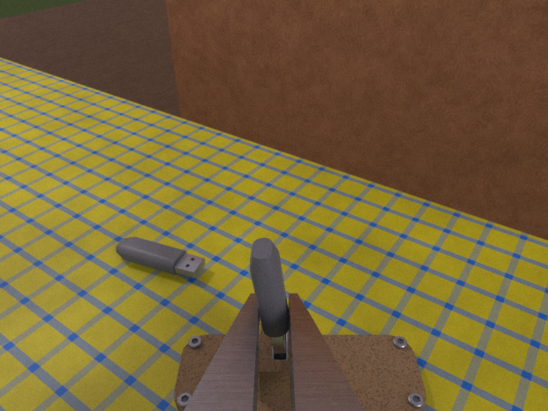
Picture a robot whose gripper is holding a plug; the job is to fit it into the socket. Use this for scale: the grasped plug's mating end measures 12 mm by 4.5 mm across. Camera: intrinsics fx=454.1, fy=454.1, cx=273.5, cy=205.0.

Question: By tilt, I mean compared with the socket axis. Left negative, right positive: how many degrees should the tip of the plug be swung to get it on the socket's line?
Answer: -7°
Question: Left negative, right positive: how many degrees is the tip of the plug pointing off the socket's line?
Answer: 7°
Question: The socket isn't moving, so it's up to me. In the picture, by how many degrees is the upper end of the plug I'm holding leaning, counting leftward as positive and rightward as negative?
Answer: 7°
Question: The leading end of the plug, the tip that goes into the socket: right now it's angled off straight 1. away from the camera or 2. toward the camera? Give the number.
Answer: 1
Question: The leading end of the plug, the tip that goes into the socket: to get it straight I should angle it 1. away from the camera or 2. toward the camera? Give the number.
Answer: 2
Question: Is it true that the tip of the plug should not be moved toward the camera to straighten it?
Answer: No
